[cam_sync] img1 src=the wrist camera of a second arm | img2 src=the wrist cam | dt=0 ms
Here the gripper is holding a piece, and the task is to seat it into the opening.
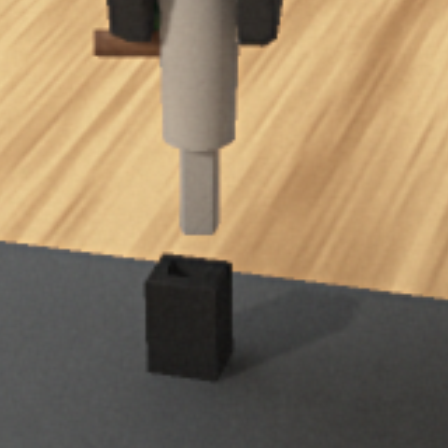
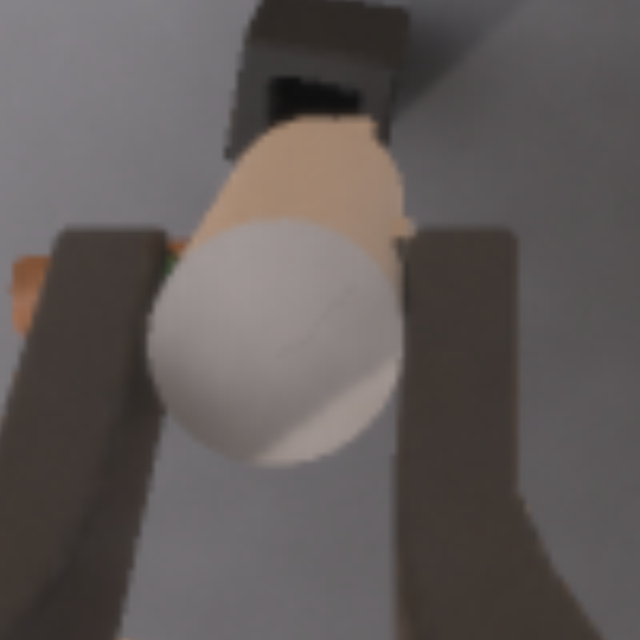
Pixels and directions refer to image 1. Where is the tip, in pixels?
(198, 229)

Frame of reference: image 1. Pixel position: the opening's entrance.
(188, 269)

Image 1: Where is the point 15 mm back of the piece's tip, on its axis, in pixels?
(199, 113)

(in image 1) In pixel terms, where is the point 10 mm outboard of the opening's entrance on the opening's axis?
(186, 196)

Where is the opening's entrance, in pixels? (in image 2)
(312, 113)

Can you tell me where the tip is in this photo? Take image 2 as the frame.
(330, 148)

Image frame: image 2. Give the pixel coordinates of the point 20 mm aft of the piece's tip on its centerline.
(303, 243)

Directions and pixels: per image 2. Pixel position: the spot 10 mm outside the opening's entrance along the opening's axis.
(296, 166)

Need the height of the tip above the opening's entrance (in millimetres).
5.8

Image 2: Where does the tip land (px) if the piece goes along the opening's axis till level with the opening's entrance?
(337, 118)

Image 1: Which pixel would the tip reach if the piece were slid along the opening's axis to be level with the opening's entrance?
(199, 271)

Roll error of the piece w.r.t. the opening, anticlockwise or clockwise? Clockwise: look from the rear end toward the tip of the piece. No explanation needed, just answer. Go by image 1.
anticlockwise

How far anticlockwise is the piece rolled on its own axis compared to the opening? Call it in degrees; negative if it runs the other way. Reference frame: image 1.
15

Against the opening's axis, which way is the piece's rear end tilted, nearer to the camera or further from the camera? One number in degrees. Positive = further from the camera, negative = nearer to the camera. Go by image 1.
4

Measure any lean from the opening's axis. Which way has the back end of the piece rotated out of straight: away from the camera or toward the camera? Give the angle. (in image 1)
Away from the camera, 4°

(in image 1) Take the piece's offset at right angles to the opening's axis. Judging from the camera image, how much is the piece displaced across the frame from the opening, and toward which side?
1.4 mm toward the right

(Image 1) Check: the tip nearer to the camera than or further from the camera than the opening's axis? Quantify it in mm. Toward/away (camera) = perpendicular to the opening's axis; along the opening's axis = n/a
0.5 mm nearer

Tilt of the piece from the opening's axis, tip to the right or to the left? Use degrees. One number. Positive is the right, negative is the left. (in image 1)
-1

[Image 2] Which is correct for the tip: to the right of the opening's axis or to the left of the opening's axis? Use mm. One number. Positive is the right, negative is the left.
1.5

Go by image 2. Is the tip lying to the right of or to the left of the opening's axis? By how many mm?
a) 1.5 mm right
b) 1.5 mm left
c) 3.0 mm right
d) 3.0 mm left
a
